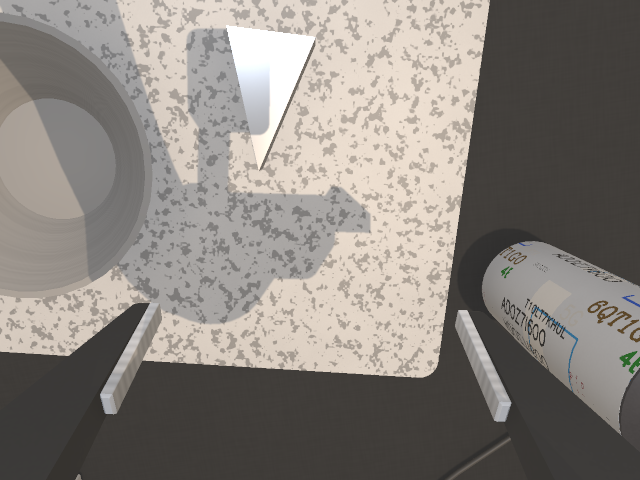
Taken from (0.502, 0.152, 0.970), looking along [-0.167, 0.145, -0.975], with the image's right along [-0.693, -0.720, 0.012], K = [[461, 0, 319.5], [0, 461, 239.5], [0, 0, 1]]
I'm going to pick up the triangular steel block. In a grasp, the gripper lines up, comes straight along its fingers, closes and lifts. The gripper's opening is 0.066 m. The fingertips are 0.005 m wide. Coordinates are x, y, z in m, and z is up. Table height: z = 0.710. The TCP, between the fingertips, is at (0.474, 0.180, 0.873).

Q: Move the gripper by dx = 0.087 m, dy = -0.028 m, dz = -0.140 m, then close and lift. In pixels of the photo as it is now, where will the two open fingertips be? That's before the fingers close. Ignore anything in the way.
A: (159, 40) and (297, 45)

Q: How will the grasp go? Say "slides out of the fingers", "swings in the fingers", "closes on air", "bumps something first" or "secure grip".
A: closes on air
